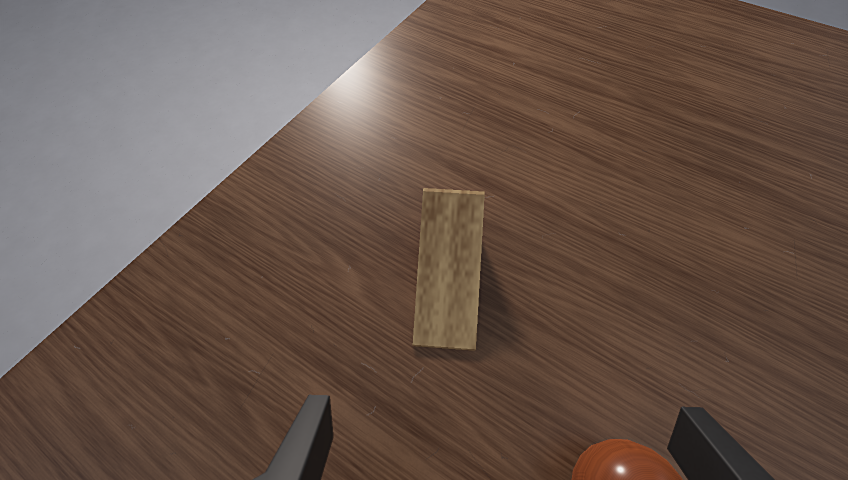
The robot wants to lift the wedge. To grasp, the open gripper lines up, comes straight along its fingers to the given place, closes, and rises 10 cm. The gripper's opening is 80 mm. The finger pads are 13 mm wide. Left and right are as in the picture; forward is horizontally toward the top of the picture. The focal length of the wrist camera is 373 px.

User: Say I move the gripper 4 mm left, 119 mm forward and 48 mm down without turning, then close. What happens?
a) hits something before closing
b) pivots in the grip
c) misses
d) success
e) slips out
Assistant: c
